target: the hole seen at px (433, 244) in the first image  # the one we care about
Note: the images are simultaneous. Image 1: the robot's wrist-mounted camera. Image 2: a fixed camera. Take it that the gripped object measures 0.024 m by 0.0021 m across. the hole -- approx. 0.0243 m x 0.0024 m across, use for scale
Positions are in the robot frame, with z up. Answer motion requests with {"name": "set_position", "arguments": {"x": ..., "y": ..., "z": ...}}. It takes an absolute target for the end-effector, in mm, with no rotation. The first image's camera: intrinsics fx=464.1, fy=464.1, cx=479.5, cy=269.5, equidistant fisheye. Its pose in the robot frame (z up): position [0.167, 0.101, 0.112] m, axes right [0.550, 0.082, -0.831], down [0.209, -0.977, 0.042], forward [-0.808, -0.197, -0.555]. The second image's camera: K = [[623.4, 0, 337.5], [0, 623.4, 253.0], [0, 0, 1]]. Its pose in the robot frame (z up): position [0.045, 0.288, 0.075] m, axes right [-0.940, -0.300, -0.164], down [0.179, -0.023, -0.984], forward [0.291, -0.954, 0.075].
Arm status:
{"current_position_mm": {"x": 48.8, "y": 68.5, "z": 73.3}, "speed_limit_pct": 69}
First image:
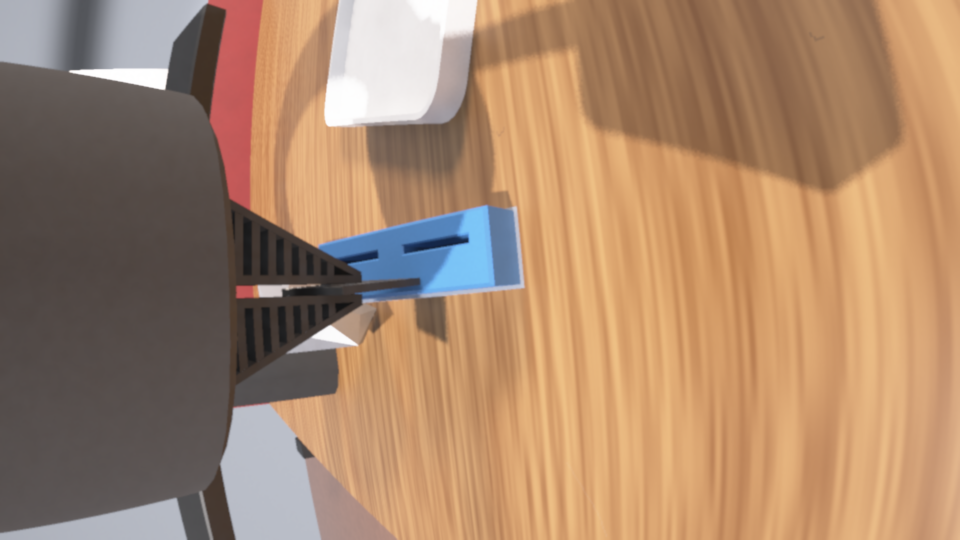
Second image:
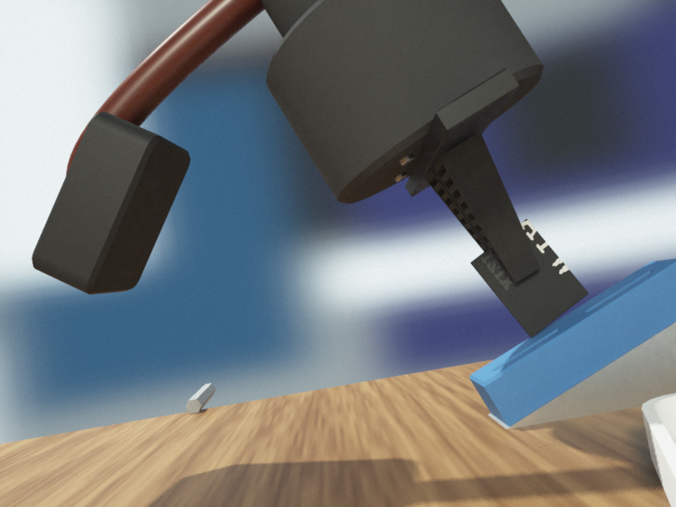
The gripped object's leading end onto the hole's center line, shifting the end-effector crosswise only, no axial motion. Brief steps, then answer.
Now at {"x": 48.8, "y": 68.5, "z": 73.3}
Move by {"x": 12.7, "y": 13.7, "z": -6.6}
x: 48.8 + 12.7 = 61.5
y: 68.5 + 13.7 = 82.2
z: 73.3 - 6.6 = 66.7
Answer: {"name": "set_position", "arguments": {"x": 61.5, "y": 82.2, "z": 66.7}}
